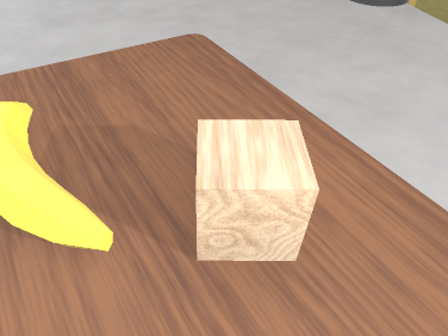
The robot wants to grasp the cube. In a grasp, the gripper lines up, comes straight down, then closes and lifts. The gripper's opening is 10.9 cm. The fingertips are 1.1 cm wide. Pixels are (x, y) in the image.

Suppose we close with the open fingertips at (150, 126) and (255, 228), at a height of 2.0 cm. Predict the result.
A finger hits the cube on the way in.
